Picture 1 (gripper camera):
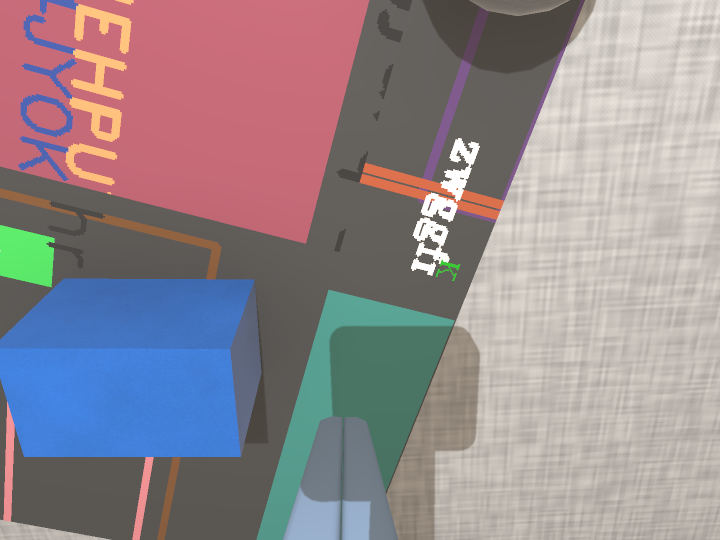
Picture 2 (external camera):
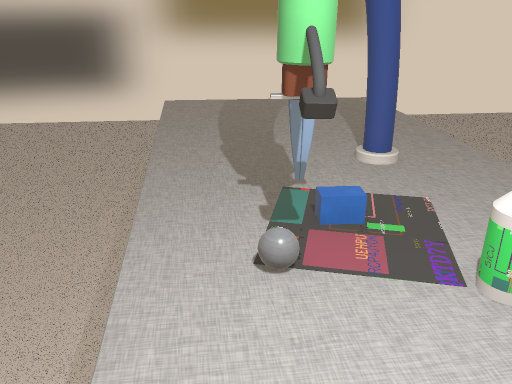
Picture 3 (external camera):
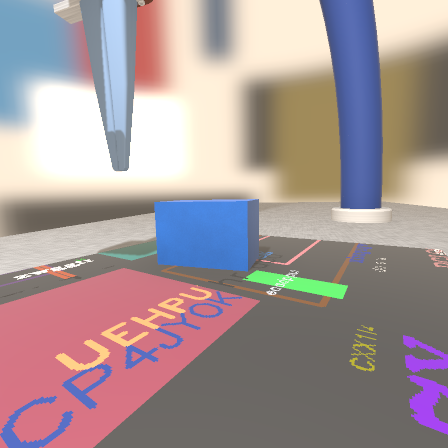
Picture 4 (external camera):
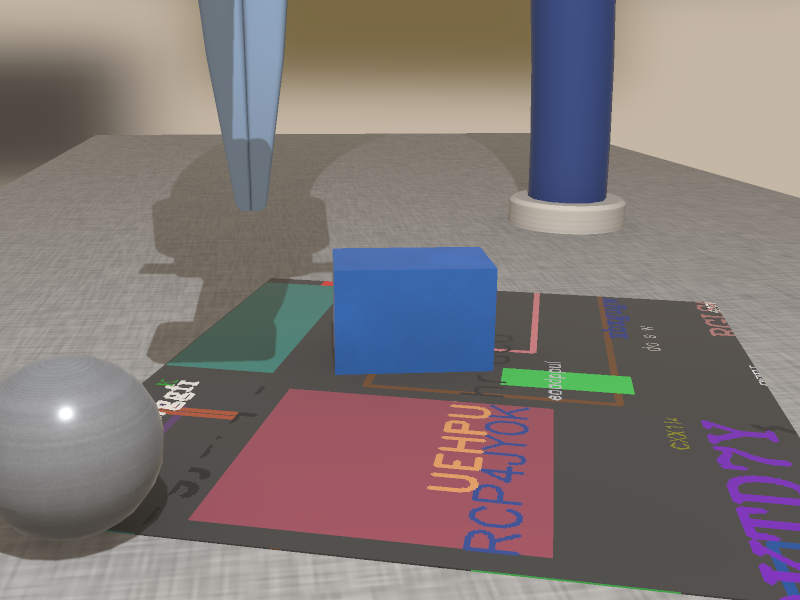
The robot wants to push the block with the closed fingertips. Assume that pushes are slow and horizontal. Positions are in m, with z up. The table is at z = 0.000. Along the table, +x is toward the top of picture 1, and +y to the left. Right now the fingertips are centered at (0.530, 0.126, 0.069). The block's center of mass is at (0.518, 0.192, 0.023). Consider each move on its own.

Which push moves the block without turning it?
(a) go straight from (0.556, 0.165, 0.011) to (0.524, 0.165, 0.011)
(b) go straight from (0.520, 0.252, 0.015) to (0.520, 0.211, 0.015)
(b)

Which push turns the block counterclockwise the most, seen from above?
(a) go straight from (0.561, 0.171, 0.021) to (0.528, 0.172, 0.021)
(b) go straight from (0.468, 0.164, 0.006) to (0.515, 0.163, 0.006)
(b)

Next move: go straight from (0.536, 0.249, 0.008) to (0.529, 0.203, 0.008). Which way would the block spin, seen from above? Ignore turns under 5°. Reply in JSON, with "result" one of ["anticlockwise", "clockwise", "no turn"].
{"result": "clockwise"}

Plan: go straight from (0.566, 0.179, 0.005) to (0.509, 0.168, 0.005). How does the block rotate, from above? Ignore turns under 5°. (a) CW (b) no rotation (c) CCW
a

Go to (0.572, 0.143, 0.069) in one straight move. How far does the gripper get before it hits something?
All the way

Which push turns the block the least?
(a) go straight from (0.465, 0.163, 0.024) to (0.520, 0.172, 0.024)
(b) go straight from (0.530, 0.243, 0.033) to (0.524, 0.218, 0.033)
(b)

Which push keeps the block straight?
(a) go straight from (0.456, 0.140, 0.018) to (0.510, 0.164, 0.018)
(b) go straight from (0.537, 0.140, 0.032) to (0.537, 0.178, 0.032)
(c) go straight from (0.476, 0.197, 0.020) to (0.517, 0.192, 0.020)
(c)
